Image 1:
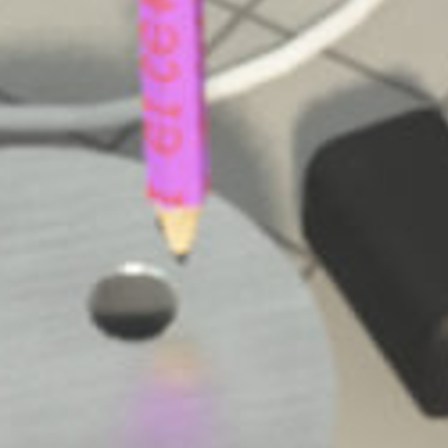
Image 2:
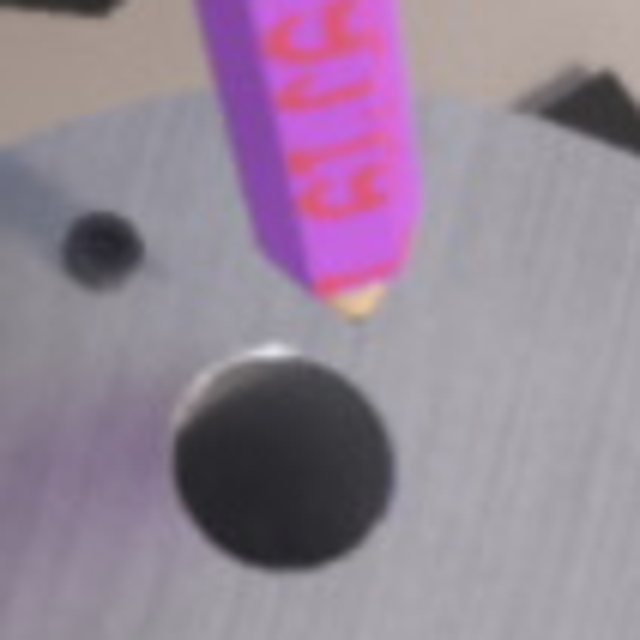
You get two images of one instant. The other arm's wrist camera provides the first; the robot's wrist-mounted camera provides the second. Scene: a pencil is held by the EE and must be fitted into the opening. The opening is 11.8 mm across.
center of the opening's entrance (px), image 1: [134, 304]
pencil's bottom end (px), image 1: [181, 264]
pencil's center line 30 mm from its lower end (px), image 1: [173, 55]
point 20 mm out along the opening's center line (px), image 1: [132, 199]
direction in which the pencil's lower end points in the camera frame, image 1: [0.02, 0.93, 0.37]
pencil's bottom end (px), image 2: [355, 316]
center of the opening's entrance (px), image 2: [283, 460]
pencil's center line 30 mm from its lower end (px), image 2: [297, 14]
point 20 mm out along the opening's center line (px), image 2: [361, 343]
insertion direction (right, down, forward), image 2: [-0.15, 0.29, 0.95]
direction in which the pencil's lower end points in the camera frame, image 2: [0.13, 0.38, 0.91]
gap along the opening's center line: 7 mm
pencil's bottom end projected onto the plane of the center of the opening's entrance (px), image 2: [327, 359]
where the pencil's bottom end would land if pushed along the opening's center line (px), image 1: [181, 300]
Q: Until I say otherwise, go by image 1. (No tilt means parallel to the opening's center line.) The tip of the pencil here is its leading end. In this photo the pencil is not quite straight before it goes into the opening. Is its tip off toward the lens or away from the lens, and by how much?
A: Toward the lens, 17.0°
